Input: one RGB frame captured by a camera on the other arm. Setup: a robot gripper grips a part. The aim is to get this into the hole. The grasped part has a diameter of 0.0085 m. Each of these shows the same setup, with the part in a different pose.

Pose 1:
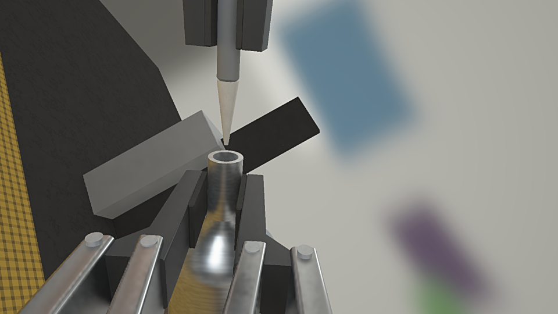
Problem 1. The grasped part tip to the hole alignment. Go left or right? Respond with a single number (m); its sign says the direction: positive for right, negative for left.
0.000
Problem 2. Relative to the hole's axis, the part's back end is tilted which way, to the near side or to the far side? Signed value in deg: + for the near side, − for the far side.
0.0
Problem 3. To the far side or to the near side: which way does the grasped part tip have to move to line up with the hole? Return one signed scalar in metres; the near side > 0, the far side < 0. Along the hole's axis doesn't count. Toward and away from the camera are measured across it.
0.000
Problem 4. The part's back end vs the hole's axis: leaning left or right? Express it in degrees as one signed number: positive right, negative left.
0.0
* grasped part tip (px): (226, 144)
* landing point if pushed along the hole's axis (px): (225, 156)
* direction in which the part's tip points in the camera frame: [-0.09, 0.93, 0.37]

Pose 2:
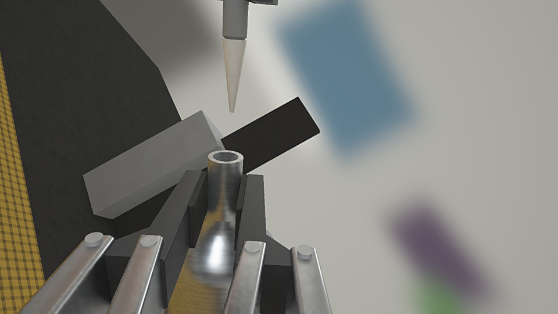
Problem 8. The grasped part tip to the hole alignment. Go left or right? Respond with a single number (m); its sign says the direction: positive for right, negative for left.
-0.002
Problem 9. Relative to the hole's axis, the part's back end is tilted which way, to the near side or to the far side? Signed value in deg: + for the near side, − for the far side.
-0.7
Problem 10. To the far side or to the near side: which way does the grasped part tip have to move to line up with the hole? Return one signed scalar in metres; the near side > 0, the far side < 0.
-0.006
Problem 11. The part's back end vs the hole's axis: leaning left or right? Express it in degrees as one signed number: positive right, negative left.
0.1
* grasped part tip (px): (231, 112)
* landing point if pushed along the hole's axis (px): (230, 162)
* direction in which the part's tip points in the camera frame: [-0.09, 0.93, 0.36]

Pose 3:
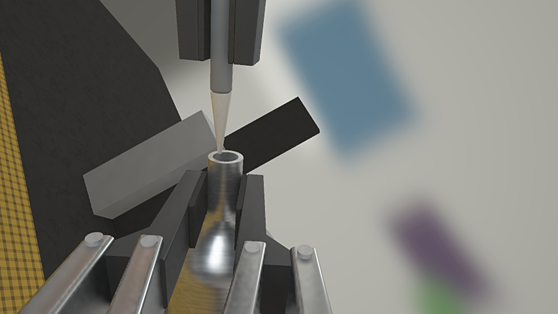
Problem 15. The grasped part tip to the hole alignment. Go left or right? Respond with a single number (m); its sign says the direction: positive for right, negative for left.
0.003
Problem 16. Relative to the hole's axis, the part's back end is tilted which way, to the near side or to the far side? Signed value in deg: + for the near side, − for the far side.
0.0
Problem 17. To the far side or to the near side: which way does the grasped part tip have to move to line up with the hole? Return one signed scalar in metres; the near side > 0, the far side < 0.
0.003
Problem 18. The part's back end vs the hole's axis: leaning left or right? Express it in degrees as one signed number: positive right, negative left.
0.0
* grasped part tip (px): (219, 153)
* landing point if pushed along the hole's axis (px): (219, 153)
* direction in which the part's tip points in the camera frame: [-0.09, 0.93, 0.37]

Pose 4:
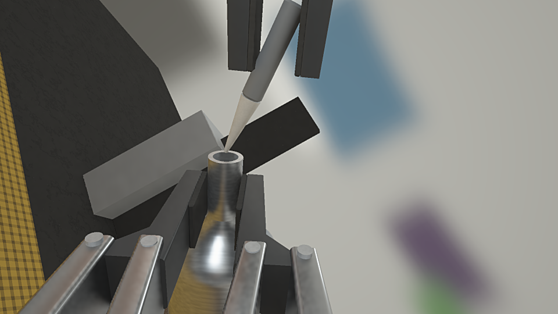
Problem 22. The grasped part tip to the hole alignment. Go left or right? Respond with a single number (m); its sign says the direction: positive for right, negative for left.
0.000
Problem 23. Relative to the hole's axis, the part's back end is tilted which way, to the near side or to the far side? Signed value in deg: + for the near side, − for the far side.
4.3
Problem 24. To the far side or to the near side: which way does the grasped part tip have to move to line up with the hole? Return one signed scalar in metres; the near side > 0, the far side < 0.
0.004
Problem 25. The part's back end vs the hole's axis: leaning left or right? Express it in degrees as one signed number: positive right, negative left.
21.3
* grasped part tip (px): (225, 151)
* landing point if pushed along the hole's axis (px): (225, 152)
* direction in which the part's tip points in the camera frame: [-0.45, 0.82, 0.35]

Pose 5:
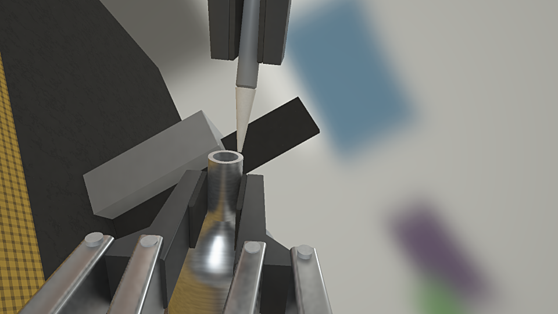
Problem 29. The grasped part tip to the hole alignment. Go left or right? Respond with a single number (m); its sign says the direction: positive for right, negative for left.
-0.006
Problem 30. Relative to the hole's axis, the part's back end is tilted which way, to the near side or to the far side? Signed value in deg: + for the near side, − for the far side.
-14.3
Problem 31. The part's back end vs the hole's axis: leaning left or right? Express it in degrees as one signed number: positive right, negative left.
3.6
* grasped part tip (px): (239, 151)
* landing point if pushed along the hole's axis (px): (239, 157)
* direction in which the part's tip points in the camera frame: [-0.12, 0.99, 0.12]
